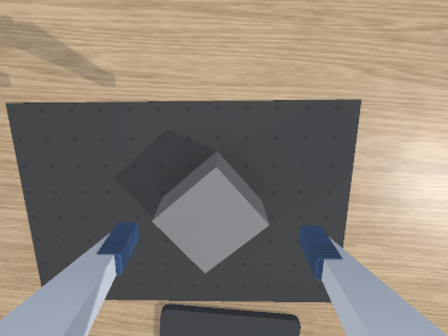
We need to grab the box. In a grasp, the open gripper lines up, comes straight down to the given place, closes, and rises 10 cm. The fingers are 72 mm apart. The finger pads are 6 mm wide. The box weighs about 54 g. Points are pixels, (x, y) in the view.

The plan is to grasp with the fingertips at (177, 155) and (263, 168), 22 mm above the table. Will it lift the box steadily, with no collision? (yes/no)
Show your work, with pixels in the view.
Way in: clear.
The fingers overlap it by 30 mm from their tips.
They meet a corner or a slope.
That's too steep for friction to hold.
Answer: no
